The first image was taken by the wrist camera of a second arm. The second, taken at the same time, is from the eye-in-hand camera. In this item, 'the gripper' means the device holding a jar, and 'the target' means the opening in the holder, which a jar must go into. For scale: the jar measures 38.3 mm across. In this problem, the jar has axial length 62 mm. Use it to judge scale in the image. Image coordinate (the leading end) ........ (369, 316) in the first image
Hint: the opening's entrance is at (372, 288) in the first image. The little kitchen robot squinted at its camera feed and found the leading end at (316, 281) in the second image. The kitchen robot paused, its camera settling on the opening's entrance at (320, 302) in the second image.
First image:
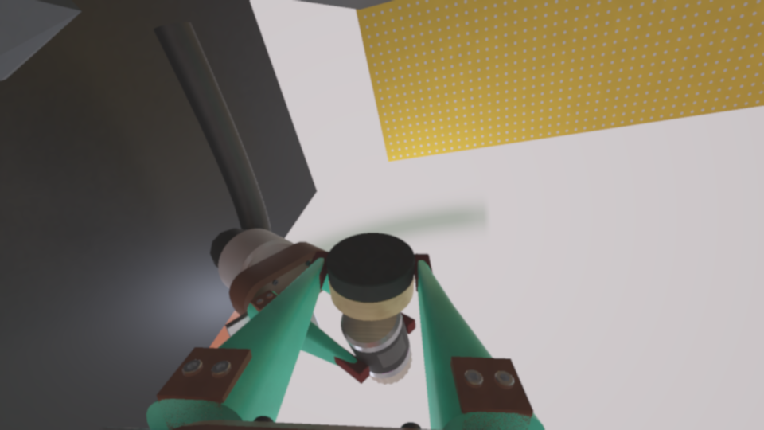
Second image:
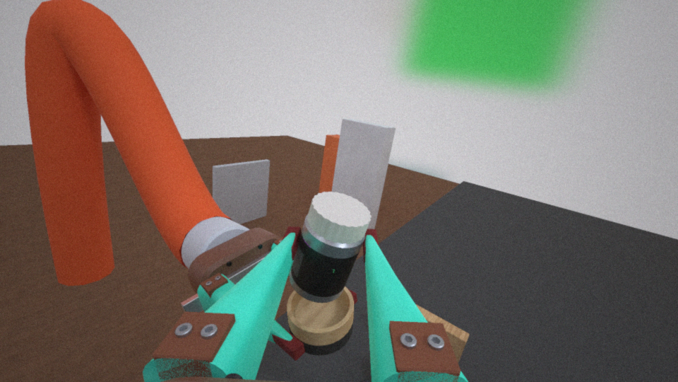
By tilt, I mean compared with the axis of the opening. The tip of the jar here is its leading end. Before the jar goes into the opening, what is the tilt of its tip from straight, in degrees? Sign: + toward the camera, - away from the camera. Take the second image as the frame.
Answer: -2.9°
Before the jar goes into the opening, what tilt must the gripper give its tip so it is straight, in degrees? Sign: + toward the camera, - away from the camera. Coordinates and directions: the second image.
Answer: +2.9°
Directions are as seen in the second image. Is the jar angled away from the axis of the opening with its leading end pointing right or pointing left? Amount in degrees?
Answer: left, 16.0 deg
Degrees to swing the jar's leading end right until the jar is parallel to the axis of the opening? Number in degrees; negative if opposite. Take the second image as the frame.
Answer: 16.0
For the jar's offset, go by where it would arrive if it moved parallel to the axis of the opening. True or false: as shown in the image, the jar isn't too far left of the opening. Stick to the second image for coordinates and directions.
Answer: False
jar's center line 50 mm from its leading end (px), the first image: (385, 351)
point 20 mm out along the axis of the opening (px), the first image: (373, 313)
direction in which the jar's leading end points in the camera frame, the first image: [-0.20, -0.73, -0.66]
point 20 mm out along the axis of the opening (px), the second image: (319, 282)
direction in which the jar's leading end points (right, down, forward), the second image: [-0.28, 0.85, 0.45]
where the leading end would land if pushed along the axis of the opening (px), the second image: (317, 303)
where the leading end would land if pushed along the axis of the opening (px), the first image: (368, 289)
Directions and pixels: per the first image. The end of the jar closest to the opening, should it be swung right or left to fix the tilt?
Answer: It should be swung right.
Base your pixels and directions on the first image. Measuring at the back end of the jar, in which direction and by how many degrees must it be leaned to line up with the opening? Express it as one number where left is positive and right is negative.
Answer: +11.2°
